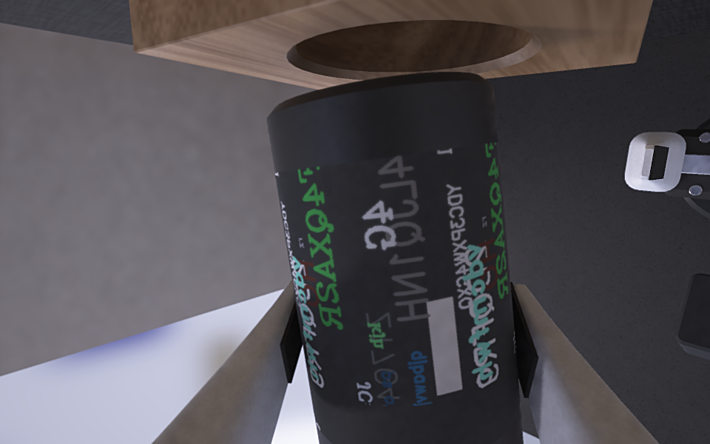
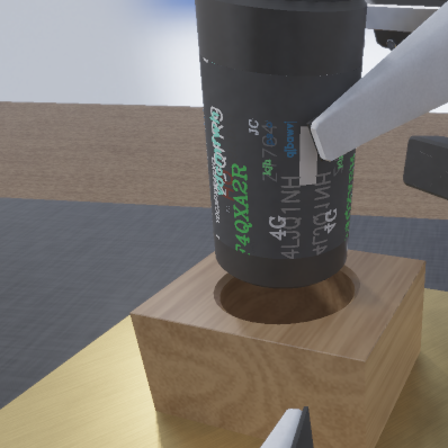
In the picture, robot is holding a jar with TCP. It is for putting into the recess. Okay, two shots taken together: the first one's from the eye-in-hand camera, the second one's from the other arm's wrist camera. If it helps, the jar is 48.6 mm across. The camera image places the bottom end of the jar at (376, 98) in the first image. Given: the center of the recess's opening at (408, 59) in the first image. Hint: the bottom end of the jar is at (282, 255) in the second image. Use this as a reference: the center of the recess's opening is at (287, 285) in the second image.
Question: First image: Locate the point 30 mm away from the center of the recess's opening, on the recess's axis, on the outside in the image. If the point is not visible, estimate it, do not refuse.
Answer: (407, 193)

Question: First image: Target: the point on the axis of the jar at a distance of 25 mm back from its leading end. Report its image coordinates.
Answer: (390, 210)

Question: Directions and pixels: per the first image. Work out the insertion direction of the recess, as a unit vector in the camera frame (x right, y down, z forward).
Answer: [-0.01, -0.99, -0.16]

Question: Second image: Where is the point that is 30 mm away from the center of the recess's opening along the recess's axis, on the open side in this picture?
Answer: (281, 208)

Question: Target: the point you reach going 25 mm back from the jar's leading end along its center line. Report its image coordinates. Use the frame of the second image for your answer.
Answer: (282, 193)

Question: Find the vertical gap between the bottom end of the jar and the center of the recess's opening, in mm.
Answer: 8.6 mm

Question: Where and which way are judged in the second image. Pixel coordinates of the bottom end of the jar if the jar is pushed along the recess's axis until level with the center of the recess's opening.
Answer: (283, 276)

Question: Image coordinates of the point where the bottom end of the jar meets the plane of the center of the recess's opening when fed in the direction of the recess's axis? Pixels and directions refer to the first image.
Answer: (376, 56)

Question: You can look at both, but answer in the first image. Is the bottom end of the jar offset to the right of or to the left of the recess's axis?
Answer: Left

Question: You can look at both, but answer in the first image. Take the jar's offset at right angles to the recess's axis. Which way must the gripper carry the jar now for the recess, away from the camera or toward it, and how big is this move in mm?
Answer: Away from the camera, 3.5 mm.

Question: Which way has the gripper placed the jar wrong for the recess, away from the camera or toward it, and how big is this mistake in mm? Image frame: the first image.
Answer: Toward the camera, 3.5 mm.

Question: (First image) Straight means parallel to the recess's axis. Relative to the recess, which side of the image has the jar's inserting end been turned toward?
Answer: Left

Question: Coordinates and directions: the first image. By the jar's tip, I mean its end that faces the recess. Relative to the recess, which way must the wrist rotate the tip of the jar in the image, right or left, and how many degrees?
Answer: Right, 7 degrees

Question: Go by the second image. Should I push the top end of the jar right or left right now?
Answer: Left

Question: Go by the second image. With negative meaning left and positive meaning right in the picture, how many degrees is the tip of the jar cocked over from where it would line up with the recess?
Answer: -4°
